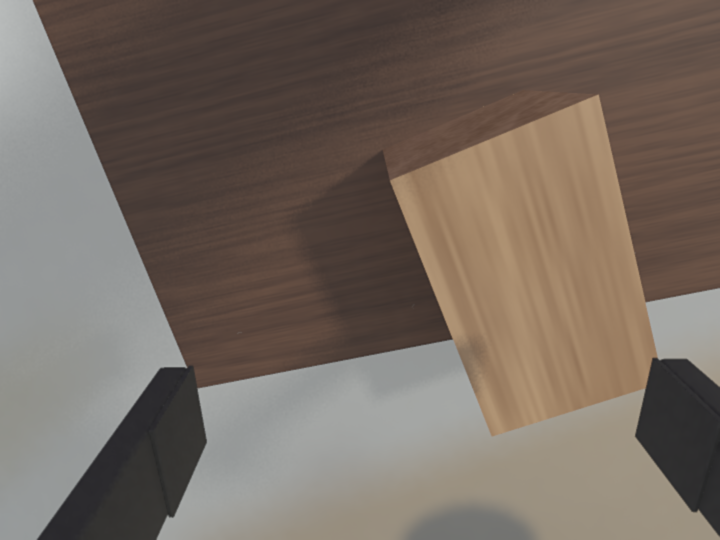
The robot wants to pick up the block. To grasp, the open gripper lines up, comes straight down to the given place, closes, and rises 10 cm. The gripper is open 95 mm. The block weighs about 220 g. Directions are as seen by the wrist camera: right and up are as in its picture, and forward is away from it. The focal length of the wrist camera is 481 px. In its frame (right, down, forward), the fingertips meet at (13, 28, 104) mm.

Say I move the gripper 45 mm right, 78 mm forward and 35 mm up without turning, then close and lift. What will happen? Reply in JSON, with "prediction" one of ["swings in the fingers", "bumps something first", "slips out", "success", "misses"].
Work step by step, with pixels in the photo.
Open fingertips: (387, 254) and (641, 248)
Their height above the table: 28 mm
Way in: clear.
The fingers overlap it by 37 mm from their tips.
Width at the pads: 69 mm
Once gripped, the pads press on it about 20° from head-on.
Weight: about 220 g
Center of mass: (508, 253), 1 mm horizontally from the middle of where it's gripped
The pads can hold that.
Answer: {"prediction": "success"}

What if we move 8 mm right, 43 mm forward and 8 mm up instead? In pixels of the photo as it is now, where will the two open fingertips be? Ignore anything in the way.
(274, 339) and (586, 333)

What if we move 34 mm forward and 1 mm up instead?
(239, 369) and (572, 363)

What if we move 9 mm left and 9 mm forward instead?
(175, 394) and (582, 388)

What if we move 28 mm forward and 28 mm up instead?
(234, 274) and (581, 267)

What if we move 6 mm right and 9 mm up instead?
(229, 361) and (671, 353)

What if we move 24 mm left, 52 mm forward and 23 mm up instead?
(181, 289) and (474, 283)

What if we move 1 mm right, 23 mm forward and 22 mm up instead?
(231, 299) and (592, 291)
